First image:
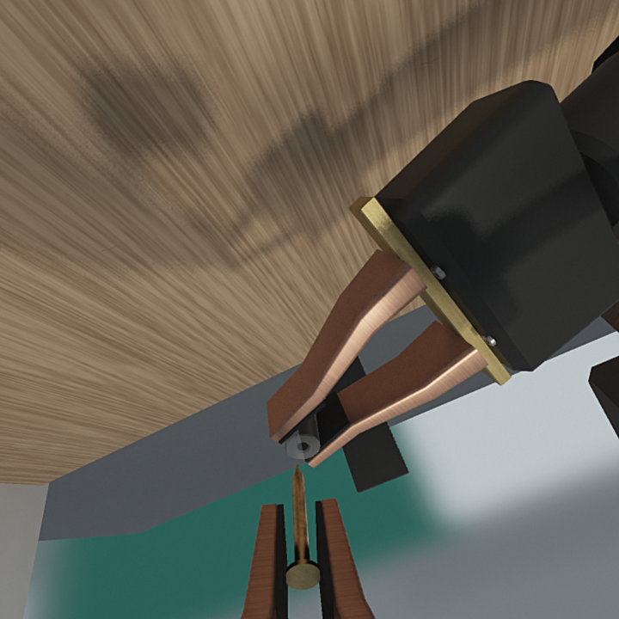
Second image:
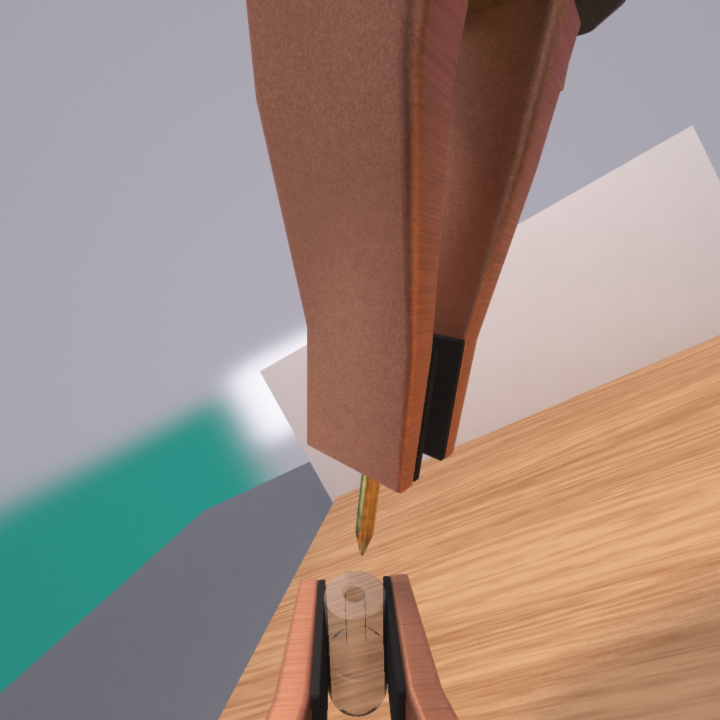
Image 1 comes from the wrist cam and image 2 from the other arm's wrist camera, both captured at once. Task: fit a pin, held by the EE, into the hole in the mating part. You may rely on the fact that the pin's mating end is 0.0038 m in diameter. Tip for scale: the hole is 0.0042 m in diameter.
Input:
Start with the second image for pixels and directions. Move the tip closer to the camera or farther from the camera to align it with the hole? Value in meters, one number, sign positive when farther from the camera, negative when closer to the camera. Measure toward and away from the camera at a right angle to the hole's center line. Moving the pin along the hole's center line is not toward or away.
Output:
-0.0016

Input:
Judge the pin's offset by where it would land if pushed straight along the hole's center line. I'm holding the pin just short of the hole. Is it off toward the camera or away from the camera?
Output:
It's off away from the camera.

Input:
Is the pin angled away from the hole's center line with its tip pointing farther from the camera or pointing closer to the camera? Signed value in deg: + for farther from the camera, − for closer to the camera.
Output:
+6

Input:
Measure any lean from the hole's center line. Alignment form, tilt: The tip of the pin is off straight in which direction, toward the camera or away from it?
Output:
The tip is off straight by 6° away from the camera.

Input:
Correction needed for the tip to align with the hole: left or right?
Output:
left

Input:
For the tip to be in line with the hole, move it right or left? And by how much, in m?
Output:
left, 0.0017 m

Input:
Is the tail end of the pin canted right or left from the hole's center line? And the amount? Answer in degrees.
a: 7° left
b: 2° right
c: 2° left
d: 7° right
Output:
d
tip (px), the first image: [297, 464]
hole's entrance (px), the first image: [302, 447]
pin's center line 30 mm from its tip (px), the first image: [302, 556]
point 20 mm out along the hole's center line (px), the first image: [307, 502]
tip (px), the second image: [361, 555]
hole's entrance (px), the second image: [354, 591]
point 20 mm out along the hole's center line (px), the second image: [351, 501]
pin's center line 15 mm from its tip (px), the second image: [369, 491]
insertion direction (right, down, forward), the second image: [0.03, 0.98, 0.17]
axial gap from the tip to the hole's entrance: 0.0070 m
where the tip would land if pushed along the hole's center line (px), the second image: [362, 585]
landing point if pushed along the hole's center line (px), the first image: [296, 447]

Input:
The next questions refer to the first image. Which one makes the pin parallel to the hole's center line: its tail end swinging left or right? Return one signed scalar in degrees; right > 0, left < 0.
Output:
0
